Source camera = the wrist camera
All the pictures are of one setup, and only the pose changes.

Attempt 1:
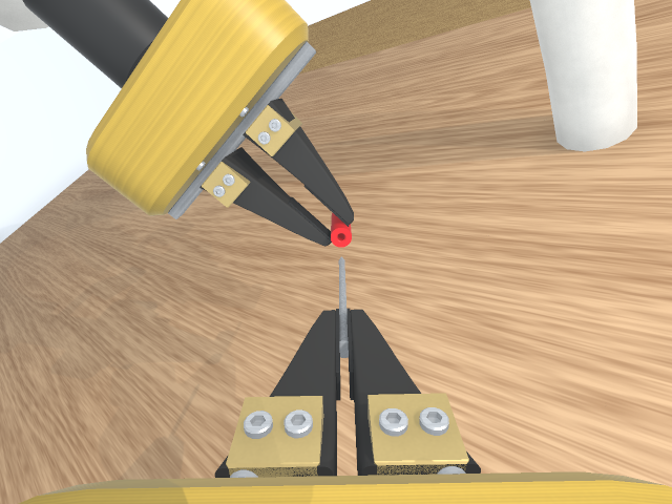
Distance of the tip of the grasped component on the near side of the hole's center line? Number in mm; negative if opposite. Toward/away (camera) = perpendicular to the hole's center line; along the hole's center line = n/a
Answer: 0

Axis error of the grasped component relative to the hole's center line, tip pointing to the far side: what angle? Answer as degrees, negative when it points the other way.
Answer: 0

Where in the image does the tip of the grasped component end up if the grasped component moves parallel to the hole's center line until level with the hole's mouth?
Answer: (341, 237)

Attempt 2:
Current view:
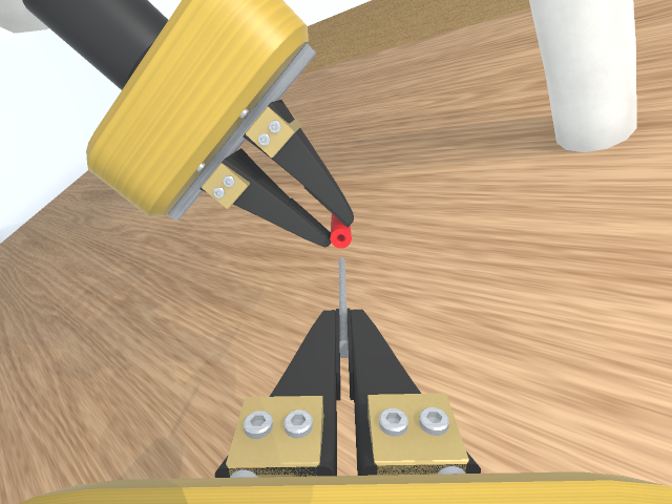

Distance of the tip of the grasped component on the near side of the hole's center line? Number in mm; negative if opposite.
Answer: 1

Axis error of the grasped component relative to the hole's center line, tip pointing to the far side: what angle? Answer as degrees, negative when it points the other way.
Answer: 0

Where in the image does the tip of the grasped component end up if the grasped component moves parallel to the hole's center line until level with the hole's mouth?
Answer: (341, 237)

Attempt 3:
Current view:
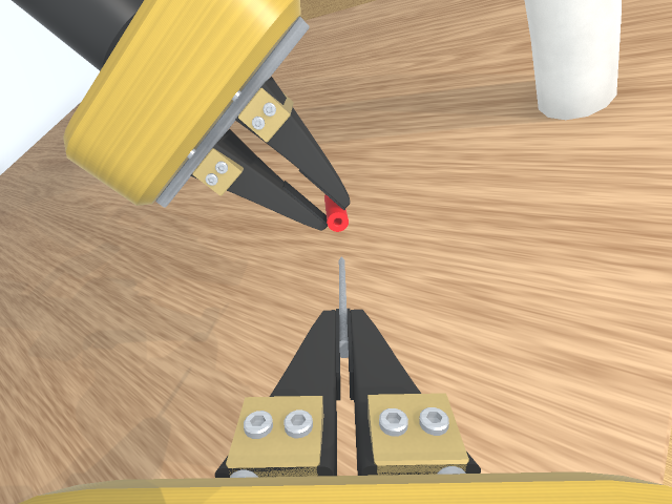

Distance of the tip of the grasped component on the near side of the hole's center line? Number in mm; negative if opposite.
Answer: -6

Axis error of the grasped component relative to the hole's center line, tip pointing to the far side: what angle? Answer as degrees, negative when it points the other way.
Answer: 6

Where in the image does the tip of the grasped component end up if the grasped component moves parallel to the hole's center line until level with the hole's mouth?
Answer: (337, 232)

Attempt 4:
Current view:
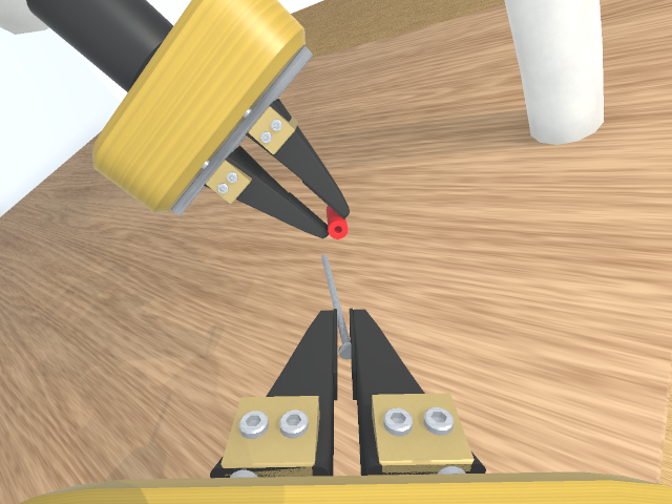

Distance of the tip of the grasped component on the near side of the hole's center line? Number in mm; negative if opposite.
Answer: 5

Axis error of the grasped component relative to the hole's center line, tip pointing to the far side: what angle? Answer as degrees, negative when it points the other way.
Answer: -2

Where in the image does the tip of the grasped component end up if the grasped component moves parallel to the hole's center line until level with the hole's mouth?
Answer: (321, 224)
